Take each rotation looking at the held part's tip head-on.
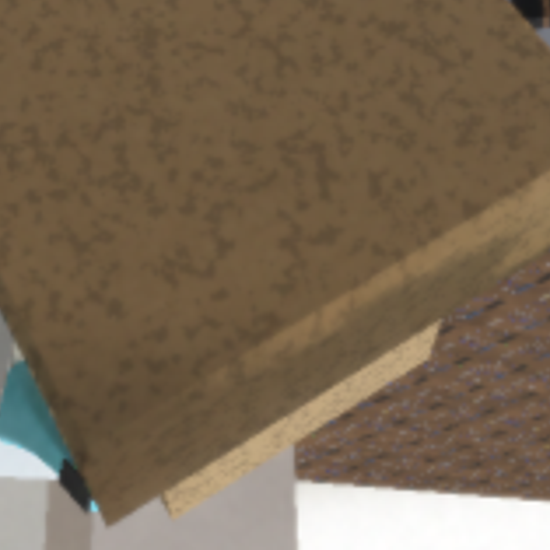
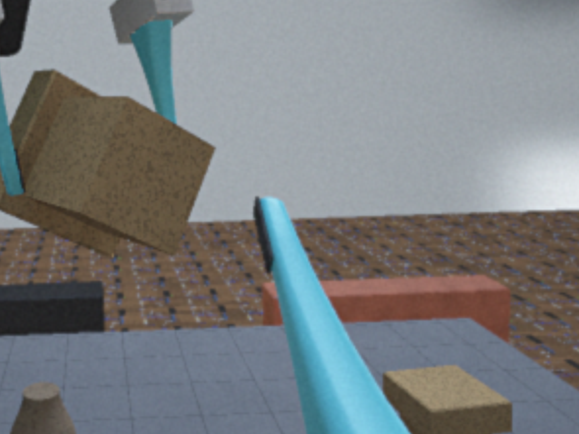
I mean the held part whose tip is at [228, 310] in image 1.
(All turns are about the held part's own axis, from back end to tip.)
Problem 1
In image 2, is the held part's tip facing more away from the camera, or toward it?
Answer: Toward

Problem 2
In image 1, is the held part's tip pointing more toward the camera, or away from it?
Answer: Away

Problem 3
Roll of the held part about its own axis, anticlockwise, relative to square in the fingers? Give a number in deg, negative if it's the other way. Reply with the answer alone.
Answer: -32

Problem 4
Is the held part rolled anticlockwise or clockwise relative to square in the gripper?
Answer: Clockwise
